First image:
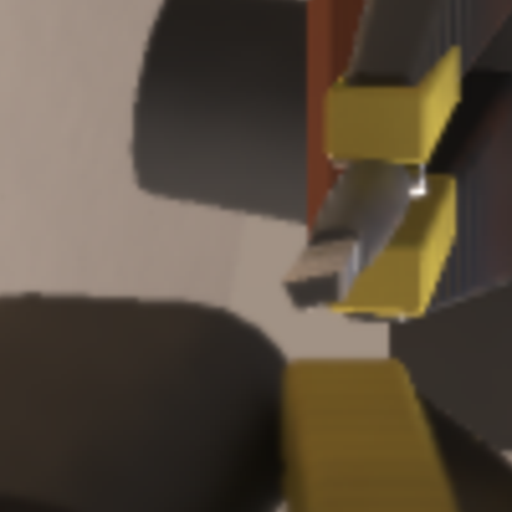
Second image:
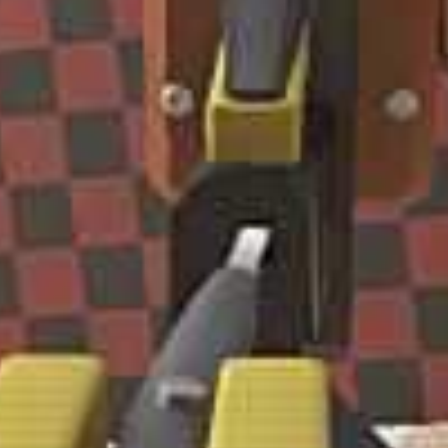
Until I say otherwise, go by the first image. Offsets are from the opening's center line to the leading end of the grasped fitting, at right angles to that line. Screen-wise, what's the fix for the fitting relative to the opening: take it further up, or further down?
Take it further down on the screen.
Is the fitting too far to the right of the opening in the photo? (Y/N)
Y
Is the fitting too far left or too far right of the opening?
right
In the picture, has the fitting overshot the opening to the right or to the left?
It has overshot to the right.
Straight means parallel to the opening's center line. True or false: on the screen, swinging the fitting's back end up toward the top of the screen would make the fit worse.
False
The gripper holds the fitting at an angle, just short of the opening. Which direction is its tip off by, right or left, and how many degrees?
Right, 3 degrees
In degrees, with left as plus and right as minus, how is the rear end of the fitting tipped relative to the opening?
+3°
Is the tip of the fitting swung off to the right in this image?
Yes.
